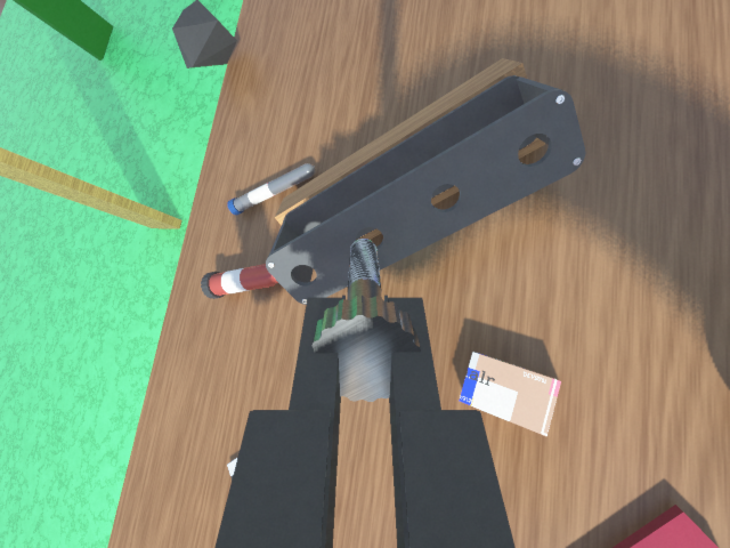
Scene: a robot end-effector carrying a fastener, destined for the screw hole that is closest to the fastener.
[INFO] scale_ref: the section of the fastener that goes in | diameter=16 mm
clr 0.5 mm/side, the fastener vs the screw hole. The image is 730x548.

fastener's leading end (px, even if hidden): [363, 250]
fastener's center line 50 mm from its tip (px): [364, 294]
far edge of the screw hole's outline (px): [369, 251]
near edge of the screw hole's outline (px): [369, 227]
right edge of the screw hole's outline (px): [383, 239]
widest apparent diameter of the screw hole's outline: 28 px
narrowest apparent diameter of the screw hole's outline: 24 px
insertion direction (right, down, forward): [0.00, -0.58, 0.82]
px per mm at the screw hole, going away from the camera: 1.4
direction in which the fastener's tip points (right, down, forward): [-0.01, -0.46, 0.89]
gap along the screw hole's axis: 11.3 mm
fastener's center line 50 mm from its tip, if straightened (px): [363, 306]
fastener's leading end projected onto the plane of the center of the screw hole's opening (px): [363, 240]
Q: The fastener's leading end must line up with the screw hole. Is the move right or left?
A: right
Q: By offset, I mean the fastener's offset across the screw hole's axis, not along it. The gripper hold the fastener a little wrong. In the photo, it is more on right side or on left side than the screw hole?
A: Left side
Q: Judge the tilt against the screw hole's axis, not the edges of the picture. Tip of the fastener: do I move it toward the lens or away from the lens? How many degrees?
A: Toward the lens, 8°
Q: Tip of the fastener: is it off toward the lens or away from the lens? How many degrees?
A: Away from the lens, 8°
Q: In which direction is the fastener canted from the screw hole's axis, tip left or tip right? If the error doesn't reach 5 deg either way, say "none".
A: none
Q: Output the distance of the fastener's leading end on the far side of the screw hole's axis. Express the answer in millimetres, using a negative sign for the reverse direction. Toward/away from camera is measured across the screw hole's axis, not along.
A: 0.6
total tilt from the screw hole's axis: 8 deg
